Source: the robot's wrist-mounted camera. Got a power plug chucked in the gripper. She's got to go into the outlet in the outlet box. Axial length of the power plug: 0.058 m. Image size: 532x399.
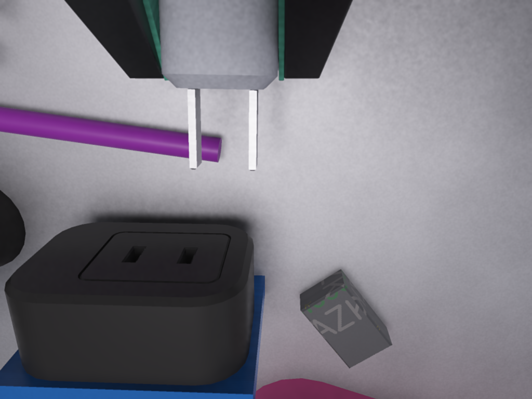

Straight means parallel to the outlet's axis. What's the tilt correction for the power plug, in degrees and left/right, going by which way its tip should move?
2° right
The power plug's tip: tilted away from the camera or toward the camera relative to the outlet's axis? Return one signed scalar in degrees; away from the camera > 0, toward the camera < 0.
-5
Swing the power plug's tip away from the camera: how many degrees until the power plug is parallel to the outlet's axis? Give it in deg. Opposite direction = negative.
5
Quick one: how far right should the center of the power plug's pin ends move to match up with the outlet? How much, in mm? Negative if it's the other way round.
-15.5
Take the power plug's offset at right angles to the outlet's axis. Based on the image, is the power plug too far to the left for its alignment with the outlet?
No
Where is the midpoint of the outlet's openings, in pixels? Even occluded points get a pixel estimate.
x=161, y=254
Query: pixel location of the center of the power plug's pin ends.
x=224, y=167
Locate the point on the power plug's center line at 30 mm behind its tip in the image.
x=223, y=22
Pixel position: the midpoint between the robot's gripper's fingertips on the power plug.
x=225, y=67
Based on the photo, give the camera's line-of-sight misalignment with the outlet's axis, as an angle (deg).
63°
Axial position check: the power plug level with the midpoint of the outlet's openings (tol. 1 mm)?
No
